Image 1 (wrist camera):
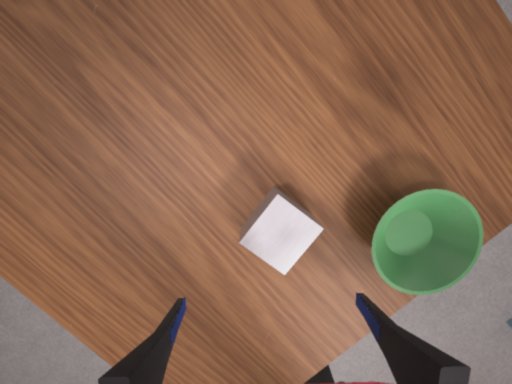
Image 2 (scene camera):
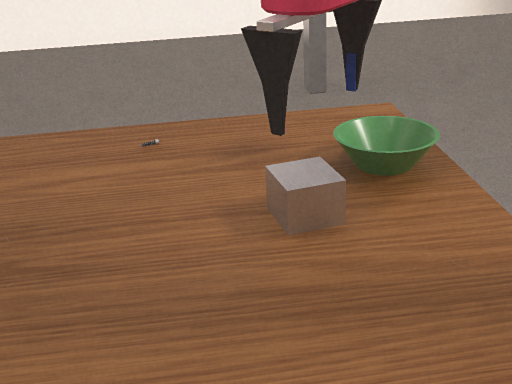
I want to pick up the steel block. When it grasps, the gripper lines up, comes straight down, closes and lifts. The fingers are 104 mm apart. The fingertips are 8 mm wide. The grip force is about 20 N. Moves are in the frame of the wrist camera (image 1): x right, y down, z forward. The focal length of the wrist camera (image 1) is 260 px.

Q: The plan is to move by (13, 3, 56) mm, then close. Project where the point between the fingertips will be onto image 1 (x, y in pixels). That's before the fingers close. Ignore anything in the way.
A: (282, 276)

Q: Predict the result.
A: The fingers miss it, and close on air.

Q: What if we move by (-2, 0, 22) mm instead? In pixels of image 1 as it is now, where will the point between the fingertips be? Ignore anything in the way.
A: (266, 287)

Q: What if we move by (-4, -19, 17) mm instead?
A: (263, 261)

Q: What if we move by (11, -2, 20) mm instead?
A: (285, 285)

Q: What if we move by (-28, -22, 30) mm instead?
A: (230, 253)
